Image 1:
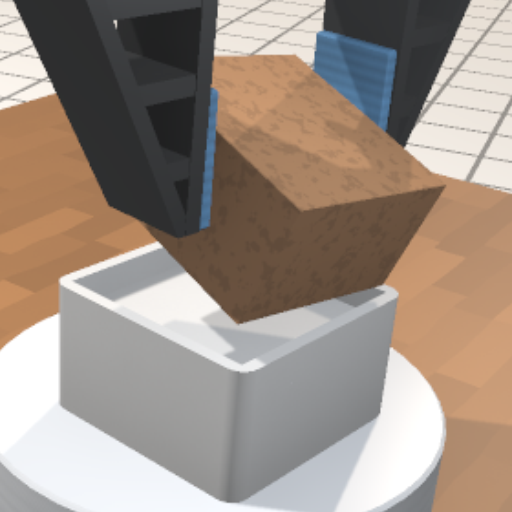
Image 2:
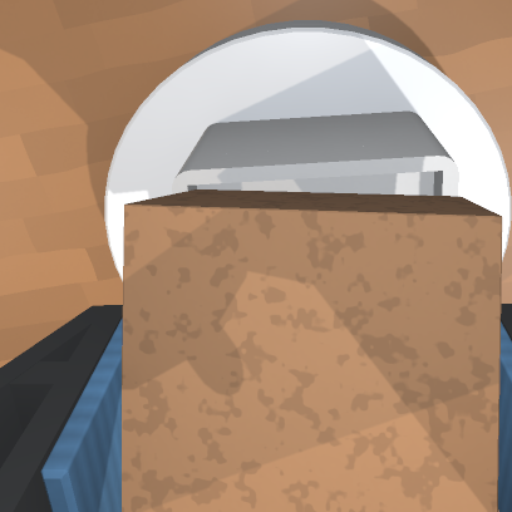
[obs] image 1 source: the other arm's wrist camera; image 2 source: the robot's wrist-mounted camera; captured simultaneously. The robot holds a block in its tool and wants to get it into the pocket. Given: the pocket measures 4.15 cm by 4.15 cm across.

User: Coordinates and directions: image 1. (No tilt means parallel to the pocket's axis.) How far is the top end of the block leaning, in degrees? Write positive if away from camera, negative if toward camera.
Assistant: -9°
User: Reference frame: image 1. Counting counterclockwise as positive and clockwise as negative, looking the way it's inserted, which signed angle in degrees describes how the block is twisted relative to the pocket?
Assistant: -3°
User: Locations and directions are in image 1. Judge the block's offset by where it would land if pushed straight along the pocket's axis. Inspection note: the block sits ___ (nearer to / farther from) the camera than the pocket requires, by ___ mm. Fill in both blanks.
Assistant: Nearer to, 1 mm
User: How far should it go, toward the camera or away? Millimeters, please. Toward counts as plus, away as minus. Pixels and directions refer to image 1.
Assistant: -1 mm
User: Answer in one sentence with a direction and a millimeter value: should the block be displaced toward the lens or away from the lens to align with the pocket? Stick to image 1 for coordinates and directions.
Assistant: It should be displaced 1 mm away from the lens.
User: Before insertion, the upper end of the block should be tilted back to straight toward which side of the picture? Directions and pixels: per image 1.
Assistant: Left
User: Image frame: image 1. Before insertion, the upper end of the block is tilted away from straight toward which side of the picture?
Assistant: Right
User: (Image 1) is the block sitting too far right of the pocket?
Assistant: yes
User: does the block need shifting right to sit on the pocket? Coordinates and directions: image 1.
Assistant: no
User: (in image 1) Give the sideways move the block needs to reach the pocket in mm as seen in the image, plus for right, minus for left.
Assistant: -1 mm
